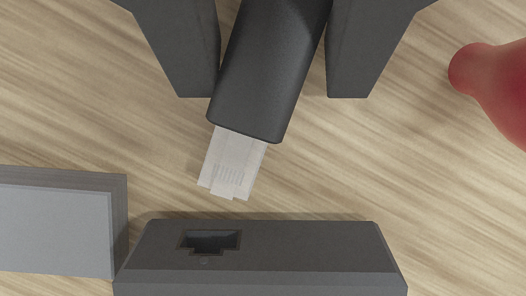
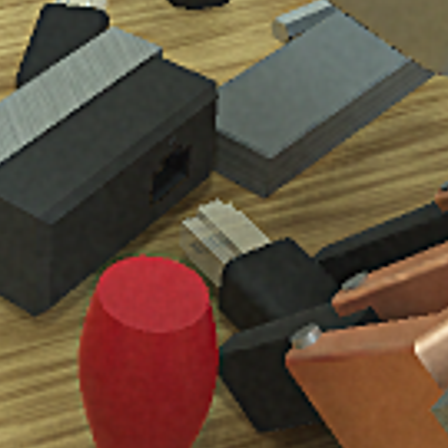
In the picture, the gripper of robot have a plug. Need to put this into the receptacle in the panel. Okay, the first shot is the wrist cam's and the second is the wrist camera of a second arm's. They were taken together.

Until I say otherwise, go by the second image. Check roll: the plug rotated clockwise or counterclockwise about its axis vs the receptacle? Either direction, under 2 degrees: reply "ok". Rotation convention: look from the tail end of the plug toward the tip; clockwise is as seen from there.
ok
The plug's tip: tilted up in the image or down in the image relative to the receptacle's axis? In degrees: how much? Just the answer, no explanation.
up, 15 degrees
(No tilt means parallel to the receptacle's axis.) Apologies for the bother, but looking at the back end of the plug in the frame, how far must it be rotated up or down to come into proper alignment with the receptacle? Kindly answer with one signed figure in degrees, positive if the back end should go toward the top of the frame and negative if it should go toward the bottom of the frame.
+15°
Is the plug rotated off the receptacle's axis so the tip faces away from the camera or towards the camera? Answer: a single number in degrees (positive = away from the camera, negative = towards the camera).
12
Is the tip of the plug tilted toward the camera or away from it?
away
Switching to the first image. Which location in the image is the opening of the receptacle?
(209, 239)
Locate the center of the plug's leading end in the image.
(223, 188)
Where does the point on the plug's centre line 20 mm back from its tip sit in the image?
(251, 105)
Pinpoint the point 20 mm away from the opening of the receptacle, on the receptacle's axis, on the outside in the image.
(206, 154)
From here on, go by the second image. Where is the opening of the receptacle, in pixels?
(170, 176)
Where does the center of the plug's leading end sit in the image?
(204, 224)
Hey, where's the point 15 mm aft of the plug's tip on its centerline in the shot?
(253, 272)
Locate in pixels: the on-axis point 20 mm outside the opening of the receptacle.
(258, 219)
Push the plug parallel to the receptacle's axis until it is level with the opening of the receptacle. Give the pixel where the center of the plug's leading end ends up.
(160, 201)
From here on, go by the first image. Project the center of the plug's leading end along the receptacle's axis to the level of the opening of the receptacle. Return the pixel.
(224, 228)
